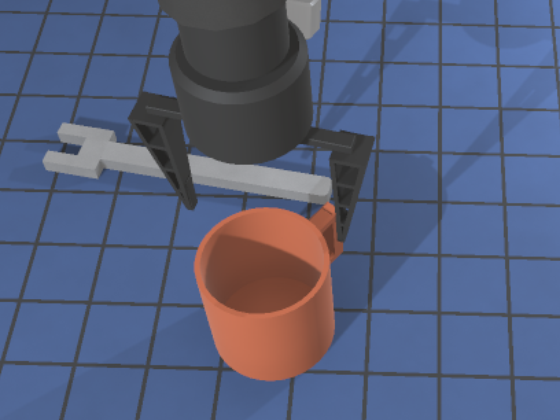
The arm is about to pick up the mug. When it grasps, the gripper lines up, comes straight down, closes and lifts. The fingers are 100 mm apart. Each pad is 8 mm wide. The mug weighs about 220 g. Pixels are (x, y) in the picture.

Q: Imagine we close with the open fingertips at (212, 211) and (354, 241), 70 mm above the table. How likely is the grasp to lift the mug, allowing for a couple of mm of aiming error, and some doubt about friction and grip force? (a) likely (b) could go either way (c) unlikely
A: c
